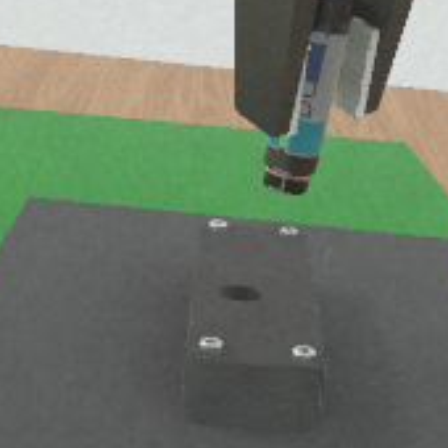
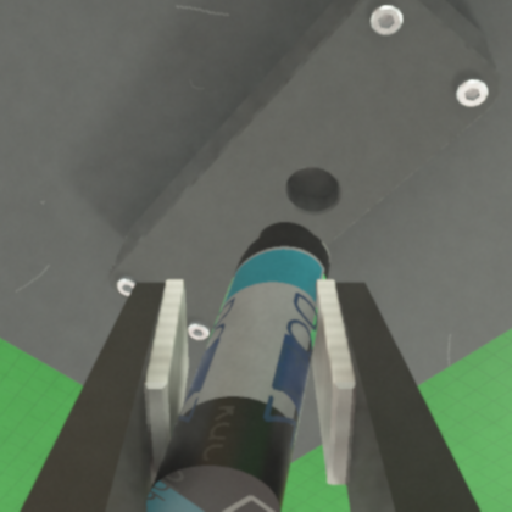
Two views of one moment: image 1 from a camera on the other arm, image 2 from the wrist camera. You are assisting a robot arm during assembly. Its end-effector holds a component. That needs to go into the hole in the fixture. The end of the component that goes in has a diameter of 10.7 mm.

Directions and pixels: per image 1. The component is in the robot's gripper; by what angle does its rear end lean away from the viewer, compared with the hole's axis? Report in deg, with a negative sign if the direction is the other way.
+1
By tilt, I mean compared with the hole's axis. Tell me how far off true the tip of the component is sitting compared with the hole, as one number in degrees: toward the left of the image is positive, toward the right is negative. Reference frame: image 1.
6°
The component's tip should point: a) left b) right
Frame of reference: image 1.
b
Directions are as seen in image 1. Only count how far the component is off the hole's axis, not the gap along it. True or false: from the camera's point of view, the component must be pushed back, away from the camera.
True
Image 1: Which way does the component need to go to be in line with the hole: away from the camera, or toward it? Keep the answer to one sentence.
It needs to go away from the camera.
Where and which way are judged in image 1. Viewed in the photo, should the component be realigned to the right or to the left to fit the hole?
Left
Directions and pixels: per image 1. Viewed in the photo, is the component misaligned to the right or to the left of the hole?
Right
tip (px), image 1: x=284, y=187
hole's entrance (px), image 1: x=239, y=292
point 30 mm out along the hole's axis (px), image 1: x=252, y=175
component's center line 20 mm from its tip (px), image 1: x=303, y=104
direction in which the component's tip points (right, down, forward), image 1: [-0.20, 0.90, 0.38]
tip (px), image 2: x=288, y=247
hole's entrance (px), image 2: x=312, y=191
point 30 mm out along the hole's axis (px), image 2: x=300, y=293
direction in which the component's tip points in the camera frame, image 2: [0.22, -0.51, 0.83]
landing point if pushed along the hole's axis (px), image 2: x=303, y=151
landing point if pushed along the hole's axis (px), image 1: x=270, y=303
